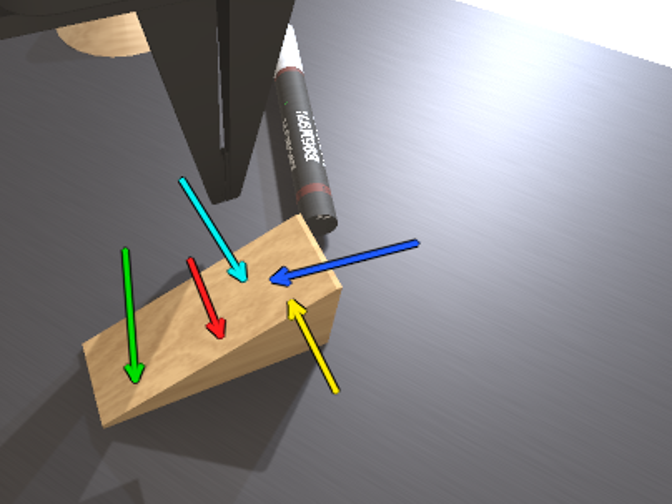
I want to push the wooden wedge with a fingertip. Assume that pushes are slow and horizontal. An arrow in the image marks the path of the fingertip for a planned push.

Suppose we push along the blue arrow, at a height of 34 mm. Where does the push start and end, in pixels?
From (416, 243) to (273, 279)

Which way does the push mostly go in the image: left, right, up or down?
left

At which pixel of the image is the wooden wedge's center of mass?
(237, 316)

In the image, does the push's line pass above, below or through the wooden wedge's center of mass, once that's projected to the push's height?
Through it

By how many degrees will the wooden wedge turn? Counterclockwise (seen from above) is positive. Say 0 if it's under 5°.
0
